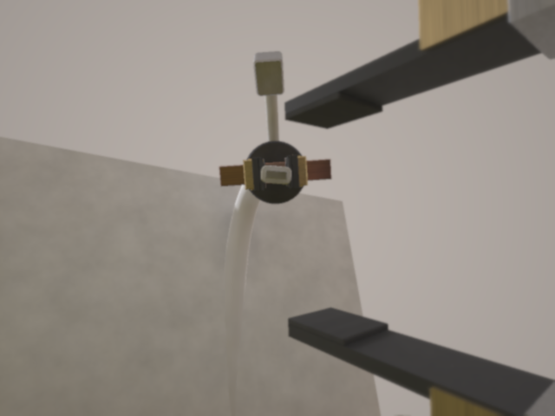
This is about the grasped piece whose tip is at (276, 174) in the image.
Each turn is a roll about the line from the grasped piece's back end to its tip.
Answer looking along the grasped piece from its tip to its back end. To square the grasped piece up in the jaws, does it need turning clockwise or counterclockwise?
counterclockwise

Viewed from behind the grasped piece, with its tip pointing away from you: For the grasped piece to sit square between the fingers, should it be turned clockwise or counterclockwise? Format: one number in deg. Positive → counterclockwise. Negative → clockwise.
-9

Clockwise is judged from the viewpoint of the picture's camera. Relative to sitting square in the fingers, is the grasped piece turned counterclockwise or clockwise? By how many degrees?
clockwise, 9°
